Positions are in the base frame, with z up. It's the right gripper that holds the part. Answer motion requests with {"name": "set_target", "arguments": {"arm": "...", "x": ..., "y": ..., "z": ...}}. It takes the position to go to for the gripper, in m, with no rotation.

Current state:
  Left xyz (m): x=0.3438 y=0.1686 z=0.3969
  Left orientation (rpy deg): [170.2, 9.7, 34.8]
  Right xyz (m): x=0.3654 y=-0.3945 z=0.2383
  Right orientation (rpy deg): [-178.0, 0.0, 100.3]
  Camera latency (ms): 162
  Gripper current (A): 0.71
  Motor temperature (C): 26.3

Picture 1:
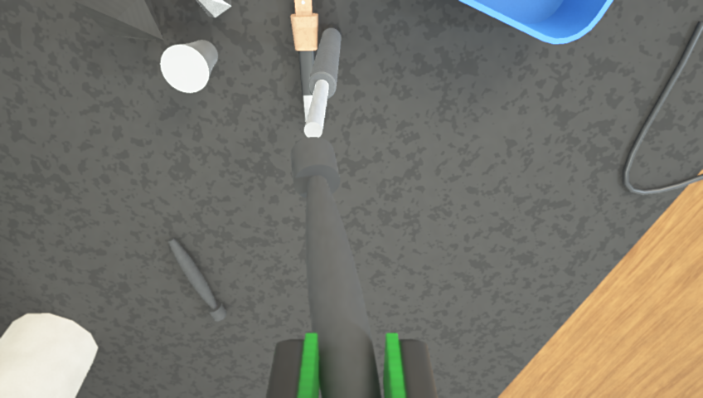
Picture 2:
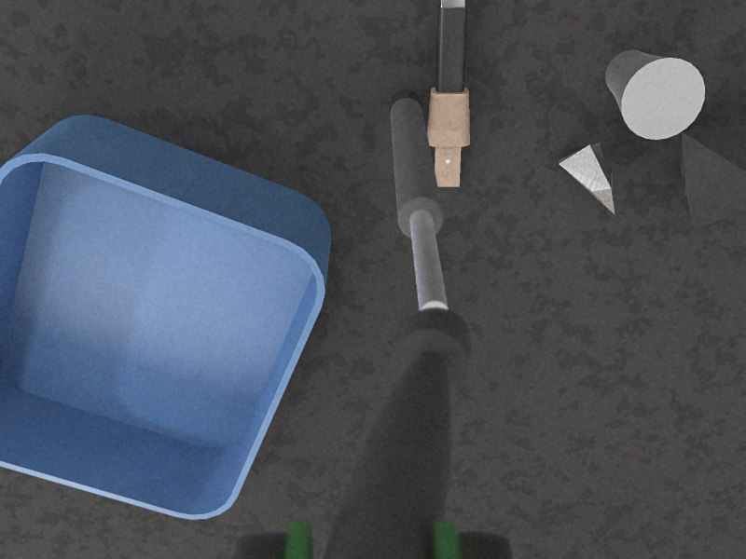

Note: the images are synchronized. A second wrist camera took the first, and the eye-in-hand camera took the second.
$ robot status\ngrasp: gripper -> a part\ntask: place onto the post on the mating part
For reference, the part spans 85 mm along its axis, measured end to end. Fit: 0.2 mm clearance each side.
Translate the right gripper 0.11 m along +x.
{"name": "set_target", "arguments": {"arm": "right", "x": 0.4754, "y": -0.3945, "z": 0.2383}}
